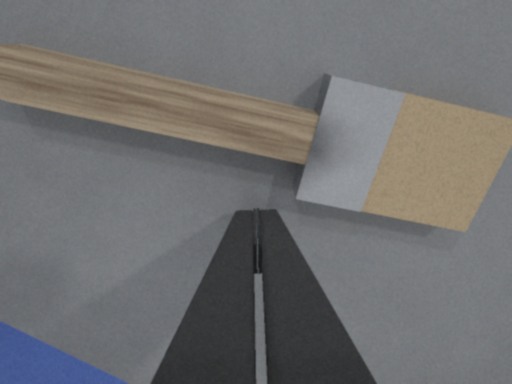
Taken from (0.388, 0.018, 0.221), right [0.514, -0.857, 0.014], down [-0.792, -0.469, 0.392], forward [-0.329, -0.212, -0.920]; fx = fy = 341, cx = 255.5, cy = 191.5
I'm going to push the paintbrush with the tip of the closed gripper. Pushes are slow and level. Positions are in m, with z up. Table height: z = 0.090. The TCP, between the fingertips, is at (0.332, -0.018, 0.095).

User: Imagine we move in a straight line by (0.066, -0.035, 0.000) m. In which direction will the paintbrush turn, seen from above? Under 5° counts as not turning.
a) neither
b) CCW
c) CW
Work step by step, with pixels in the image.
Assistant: The push goes from (256, 221) to (426, 129).
In the image, it goes mostly right.
The center of mass is at (305, 136).
The push's line passes below the center of mass.
Pushing right, below the center of mass, turns it counterclockwise.
Answer: b

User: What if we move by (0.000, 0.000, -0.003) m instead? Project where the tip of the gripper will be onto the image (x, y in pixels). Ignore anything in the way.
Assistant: (256, 218)

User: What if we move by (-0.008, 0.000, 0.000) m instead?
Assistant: (247, 235)

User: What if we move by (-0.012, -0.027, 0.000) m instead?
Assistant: (294, 268)

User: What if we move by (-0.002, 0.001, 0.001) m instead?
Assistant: (250, 225)
